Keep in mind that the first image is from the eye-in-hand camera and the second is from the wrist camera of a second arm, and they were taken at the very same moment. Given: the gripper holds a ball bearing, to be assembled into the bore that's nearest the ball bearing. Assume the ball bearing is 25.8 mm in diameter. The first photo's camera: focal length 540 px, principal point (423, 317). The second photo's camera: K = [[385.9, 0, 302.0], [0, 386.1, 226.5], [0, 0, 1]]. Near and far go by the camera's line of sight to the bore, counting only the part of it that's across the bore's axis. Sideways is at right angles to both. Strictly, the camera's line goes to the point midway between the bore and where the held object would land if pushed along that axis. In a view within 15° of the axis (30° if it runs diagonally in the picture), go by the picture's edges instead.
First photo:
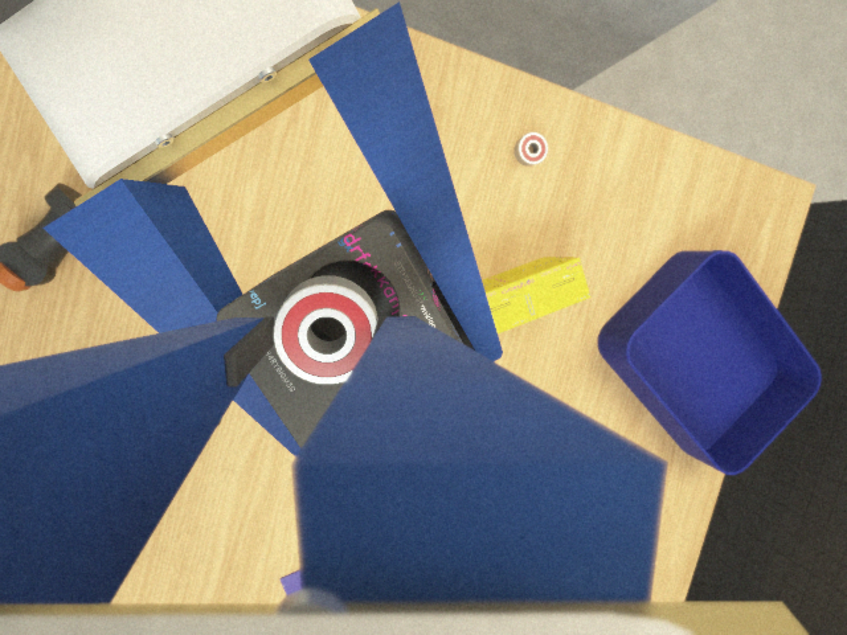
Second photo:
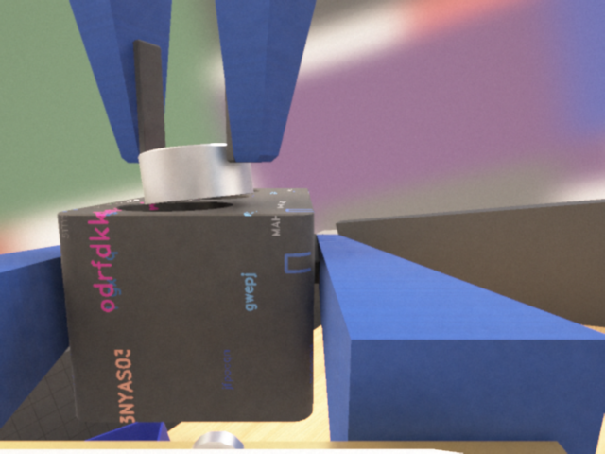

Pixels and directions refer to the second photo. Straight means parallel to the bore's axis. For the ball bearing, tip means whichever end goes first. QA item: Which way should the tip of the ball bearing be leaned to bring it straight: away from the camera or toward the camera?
The tip should be leaned 5° away from the camera.
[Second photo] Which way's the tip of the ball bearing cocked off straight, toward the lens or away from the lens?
Toward
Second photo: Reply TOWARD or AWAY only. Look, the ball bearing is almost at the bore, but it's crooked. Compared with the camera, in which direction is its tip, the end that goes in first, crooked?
TOWARD
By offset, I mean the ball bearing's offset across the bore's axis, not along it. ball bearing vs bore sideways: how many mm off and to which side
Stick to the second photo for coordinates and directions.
5.8 mm, right
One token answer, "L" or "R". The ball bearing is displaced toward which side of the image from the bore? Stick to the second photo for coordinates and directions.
R
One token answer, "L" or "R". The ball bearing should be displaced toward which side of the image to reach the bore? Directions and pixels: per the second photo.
L
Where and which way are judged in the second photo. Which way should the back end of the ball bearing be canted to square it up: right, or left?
It should be canted right.
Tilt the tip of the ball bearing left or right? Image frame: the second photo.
Left
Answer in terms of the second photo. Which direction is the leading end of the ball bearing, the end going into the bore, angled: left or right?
right
